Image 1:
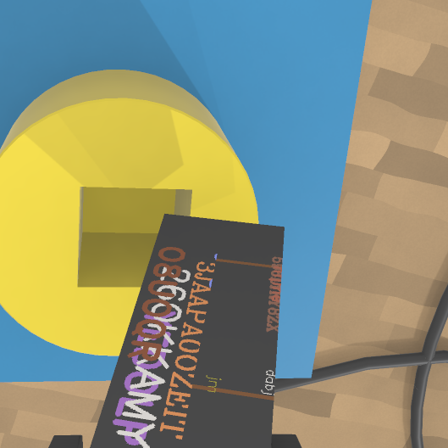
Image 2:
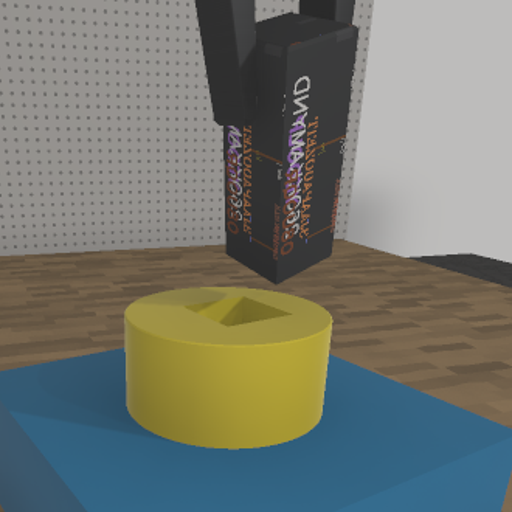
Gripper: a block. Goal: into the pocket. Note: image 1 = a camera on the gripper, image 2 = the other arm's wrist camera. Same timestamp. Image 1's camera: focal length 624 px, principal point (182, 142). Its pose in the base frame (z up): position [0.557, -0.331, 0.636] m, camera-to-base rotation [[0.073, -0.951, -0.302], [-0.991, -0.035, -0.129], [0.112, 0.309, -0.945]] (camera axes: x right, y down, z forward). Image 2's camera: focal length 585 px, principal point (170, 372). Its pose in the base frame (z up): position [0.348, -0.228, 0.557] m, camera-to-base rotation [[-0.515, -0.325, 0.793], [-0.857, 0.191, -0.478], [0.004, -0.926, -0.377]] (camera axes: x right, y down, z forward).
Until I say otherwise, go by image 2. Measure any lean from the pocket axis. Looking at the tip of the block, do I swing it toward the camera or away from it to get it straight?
Toward
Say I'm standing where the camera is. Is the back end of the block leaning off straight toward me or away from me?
Toward
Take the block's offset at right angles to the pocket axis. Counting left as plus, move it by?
12 mm
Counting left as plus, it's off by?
-12 mm
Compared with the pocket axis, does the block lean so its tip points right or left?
Right
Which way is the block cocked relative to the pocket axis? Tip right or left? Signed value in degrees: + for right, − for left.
2
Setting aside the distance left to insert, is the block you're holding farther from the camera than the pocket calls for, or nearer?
Farther
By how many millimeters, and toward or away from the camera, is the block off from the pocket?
13 mm away from the camera.
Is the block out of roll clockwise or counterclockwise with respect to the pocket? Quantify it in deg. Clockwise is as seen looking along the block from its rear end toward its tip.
Counterclockwise, 4°
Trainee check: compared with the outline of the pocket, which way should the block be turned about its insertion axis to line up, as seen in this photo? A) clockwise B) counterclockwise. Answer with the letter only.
A
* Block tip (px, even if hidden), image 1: (222, 261)
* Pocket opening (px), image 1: (134, 239)
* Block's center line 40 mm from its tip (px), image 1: (191, 436)
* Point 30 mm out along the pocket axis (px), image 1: (140, 312)
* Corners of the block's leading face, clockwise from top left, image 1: (169, 214), (279, 226), (271, 305), (171, 292)
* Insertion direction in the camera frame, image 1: [-0.11, -0.31, 0.94]
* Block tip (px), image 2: (277, 257)
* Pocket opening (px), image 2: (236, 310)
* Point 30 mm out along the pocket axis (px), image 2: (240, 213)
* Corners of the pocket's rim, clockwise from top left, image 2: (181, 306), (243, 296), (293, 314), (227, 326)
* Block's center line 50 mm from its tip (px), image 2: (285, 98)
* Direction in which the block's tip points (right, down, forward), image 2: [0.08, 0.72, 0.69]
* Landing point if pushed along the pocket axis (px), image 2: (274, 301)
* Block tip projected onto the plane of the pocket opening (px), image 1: (211, 230)
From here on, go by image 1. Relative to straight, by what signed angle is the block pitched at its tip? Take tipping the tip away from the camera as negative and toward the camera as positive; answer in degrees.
+12°
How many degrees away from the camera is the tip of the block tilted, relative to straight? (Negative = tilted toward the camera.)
-12°
